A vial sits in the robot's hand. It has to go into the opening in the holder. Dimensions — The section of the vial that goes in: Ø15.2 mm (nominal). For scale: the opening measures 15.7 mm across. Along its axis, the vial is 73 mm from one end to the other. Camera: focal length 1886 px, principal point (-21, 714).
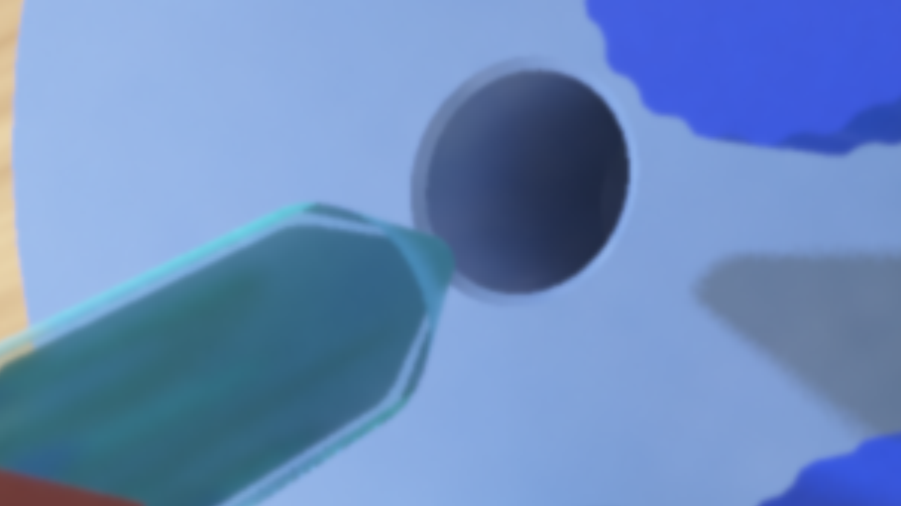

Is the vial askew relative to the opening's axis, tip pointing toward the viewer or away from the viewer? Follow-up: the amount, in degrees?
0°
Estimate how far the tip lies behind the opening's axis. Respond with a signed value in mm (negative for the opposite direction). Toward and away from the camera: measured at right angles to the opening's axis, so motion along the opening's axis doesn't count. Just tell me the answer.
0.5
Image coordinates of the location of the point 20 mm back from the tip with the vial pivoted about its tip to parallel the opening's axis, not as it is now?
(271, 260)
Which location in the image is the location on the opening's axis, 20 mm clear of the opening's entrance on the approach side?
(379, 171)
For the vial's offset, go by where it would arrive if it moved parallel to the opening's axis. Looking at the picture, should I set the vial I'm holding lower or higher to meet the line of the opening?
higher
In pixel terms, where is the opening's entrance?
(518, 183)
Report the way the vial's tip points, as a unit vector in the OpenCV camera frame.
[0.65, -0.43, 0.63]
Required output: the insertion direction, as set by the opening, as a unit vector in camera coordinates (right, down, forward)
[0.66, -0.17, 0.74]
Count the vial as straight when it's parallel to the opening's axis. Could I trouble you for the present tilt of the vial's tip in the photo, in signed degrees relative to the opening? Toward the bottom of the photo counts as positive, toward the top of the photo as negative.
-16°
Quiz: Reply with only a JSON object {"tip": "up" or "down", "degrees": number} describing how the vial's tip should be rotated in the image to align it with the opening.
{"tip": "down", "degrees": 16}
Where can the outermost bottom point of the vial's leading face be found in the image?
(430, 289)
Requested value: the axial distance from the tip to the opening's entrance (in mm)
11.2
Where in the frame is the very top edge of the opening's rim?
(532, 68)
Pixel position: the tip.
(429, 262)
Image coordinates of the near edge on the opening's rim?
(624, 186)
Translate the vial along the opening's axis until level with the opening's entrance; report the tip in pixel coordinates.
(503, 263)
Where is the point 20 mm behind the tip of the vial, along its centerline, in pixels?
(267, 352)
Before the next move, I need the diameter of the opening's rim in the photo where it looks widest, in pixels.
231
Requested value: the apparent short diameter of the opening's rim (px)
200
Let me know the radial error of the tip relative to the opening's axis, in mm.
5.6
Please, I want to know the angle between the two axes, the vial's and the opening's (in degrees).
16
